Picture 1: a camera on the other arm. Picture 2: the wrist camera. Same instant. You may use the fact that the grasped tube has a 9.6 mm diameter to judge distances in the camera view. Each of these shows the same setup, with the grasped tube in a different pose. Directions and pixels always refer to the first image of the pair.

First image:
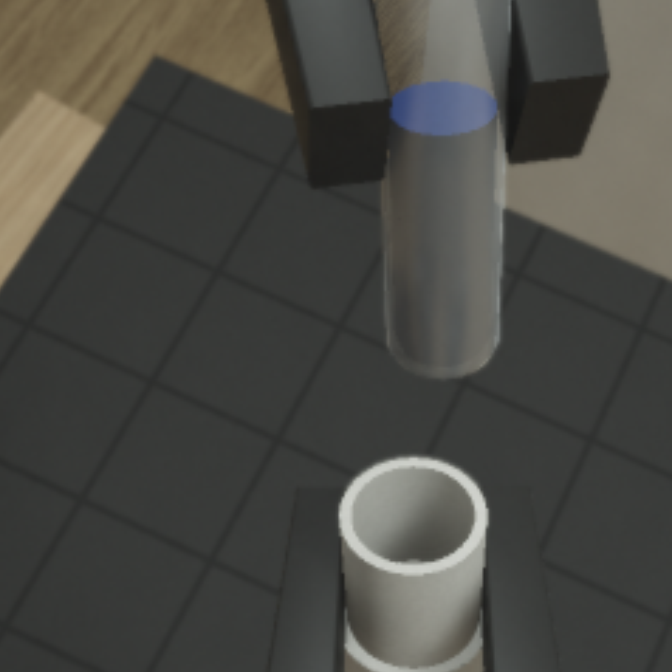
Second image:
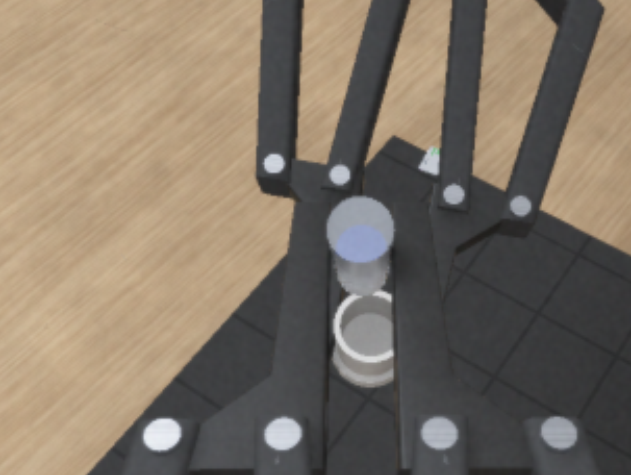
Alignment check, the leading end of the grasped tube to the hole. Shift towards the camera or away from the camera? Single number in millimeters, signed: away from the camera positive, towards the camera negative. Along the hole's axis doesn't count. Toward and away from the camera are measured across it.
3.7
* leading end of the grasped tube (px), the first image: [442, 347]
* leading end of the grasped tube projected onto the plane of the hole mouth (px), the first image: [438, 542]

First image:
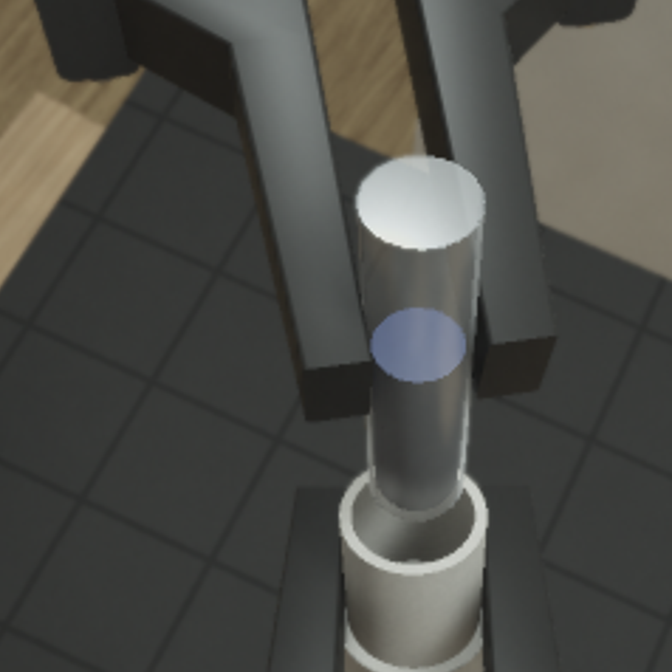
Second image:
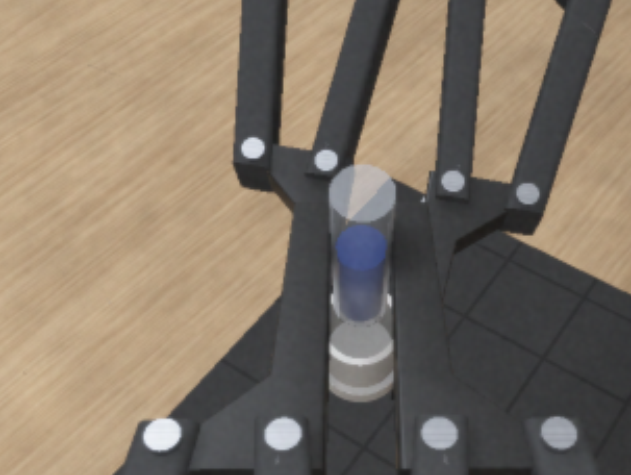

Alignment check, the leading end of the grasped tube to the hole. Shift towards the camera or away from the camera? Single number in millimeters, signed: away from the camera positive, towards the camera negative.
1.5
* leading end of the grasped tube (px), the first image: [416, 484]
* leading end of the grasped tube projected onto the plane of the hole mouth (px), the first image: [416, 525]
